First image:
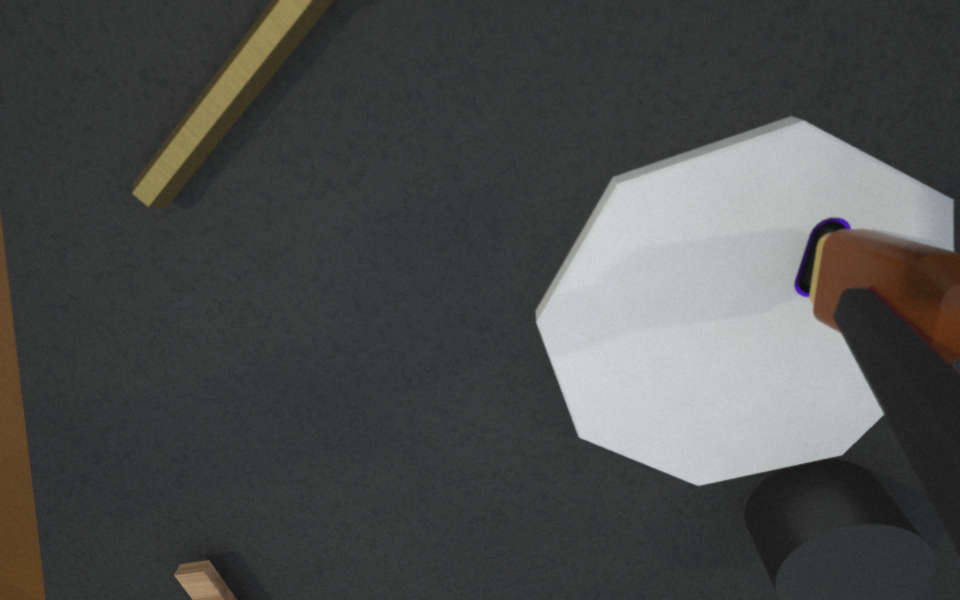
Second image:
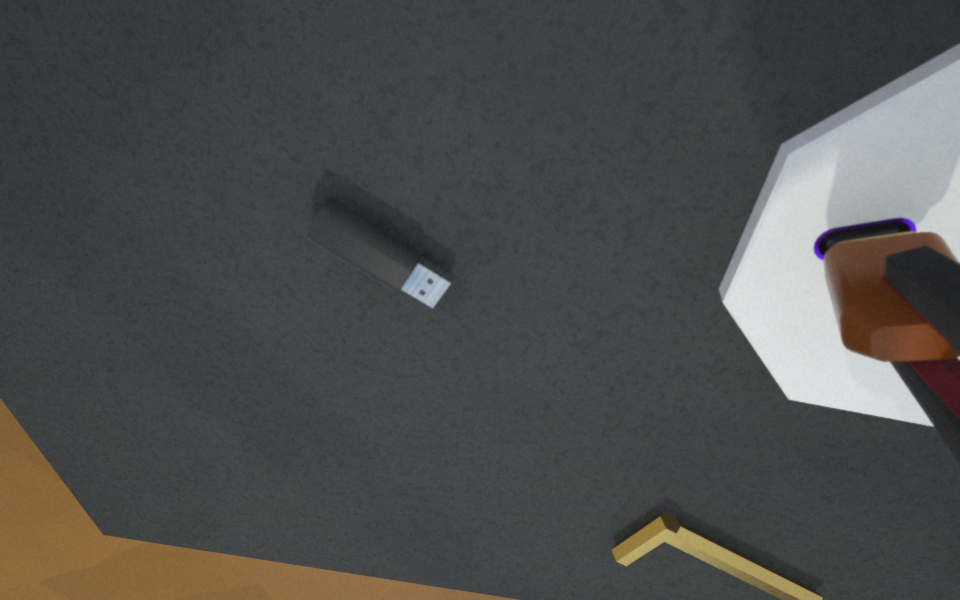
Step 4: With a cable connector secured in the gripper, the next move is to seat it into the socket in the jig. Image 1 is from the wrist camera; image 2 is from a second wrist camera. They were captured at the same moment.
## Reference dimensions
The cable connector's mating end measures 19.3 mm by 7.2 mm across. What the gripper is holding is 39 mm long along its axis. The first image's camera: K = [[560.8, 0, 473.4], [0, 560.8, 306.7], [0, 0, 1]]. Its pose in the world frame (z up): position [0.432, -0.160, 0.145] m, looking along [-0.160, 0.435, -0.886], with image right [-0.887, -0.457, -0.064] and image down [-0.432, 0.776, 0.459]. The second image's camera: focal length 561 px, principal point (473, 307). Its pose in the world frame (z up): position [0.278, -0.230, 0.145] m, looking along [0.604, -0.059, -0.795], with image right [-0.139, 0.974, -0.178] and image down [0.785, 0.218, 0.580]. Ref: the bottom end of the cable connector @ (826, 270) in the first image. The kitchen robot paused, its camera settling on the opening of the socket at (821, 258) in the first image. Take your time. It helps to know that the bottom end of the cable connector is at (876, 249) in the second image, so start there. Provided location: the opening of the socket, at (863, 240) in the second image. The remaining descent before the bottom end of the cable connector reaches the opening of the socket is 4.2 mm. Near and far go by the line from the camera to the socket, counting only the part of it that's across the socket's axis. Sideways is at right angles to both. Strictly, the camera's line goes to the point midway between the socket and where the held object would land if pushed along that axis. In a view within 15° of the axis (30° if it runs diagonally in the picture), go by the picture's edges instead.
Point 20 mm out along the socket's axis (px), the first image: (865, 293)
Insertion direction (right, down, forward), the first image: [0.06, -0.46, 0.89]
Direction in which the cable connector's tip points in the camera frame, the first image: [-0.02, -0.31, 0.95]
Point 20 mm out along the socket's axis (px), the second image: (897, 284)
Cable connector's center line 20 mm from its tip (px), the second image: (895, 291)
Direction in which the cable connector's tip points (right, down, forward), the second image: [0.35, -0.53, 0.77]
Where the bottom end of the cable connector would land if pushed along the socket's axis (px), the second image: (869, 240)
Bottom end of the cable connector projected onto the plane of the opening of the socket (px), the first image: (818, 263)

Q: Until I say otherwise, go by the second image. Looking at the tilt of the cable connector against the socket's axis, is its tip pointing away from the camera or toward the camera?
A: Away

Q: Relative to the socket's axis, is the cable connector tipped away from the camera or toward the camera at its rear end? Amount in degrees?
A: 9 degrees toward

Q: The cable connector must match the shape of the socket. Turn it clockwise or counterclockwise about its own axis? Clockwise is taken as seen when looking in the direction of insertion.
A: Clockwise

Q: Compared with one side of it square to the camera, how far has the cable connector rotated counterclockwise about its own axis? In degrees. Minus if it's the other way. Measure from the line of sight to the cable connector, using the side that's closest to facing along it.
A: -16
